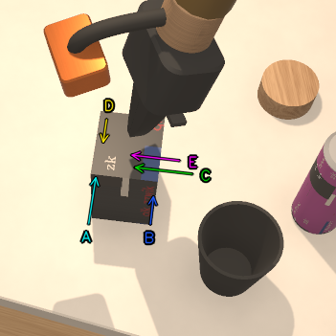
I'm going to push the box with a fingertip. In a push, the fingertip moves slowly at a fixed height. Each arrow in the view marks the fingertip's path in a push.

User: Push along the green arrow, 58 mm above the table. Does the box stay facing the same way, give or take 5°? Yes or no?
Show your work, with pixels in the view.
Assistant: The push goes from (192, 173) to (135, 167).
In the view, it goes mostly left.
The center of mass is at (126, 170). Projected to the push's height, it's at (127, 165).
The push's line passes through the center of mass.
Pushing left, through the center of mass, slides it with almost no turn.
Answer: Yes
